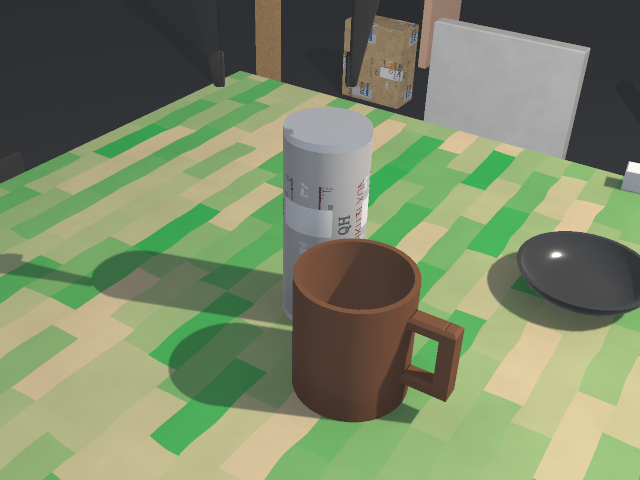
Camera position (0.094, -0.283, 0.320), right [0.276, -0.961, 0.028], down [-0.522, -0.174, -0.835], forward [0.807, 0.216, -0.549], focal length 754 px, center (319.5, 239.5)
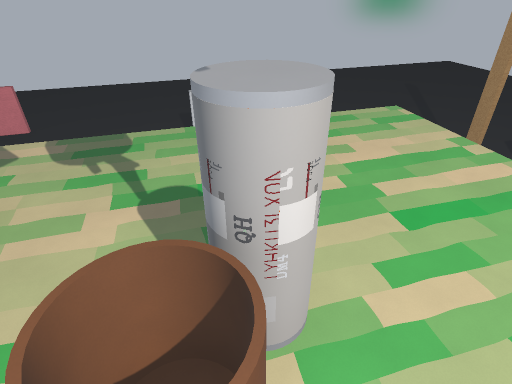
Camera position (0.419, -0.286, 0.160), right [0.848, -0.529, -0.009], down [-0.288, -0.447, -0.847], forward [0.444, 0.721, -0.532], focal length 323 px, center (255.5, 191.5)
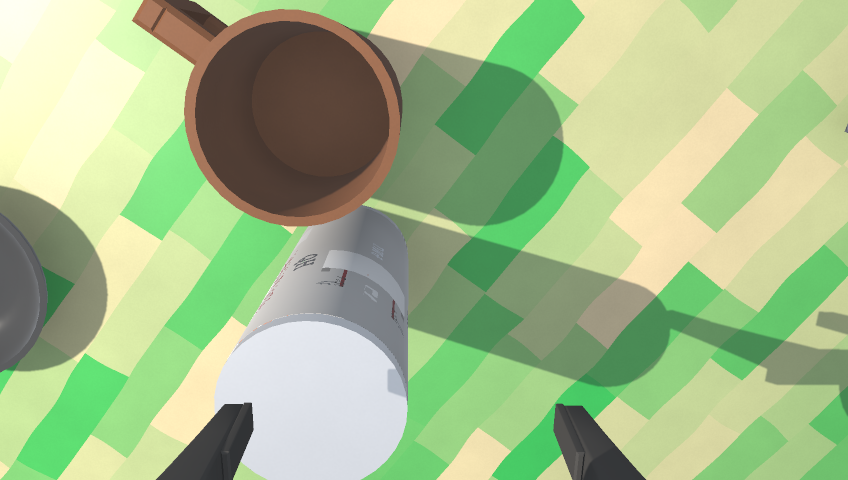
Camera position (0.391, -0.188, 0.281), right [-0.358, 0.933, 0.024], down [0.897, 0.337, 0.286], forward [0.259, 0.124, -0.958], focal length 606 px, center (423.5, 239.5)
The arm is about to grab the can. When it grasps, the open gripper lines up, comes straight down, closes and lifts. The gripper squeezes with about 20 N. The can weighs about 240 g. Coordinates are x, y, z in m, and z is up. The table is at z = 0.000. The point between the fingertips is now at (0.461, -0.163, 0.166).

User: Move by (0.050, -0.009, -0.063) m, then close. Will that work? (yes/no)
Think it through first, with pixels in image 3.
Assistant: Open fingertips: (230, 424) and (424, 425)
Their height above the table: 0.103 m
Way in: clear.
The fingers overlap it by 0.031 m from their tips.
They only catch its edge, so the first finger pushes it aside.
Answer: no

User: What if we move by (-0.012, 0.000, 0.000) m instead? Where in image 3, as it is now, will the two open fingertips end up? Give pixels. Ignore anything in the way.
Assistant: (270, 366) and (578, 368)

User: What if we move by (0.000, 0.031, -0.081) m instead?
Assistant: (396, 311) and (581, 313)

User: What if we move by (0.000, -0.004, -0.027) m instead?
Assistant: (265, 352) and (517, 354)

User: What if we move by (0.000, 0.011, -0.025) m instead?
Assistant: (320, 373) and (571, 374)
